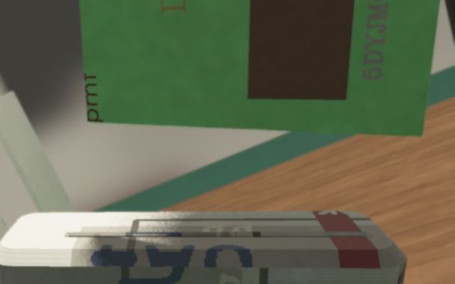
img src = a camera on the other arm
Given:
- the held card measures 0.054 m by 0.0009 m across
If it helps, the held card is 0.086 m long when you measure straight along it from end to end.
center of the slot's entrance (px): (211, 234)
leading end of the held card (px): (230, 128)
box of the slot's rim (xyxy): [70, 232, 364, 236]
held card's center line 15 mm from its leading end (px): (231, 29)
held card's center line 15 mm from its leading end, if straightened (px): (232, 29)
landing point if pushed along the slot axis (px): (226, 251)
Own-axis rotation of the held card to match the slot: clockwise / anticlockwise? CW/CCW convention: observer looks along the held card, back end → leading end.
anticlockwise
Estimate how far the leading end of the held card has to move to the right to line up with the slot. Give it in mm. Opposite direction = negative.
-3
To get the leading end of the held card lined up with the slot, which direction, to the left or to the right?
left
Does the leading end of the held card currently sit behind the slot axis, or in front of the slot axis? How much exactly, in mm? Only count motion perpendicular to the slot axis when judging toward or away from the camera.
in front, 8 mm
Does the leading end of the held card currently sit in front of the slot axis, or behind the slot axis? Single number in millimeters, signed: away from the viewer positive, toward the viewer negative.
-8
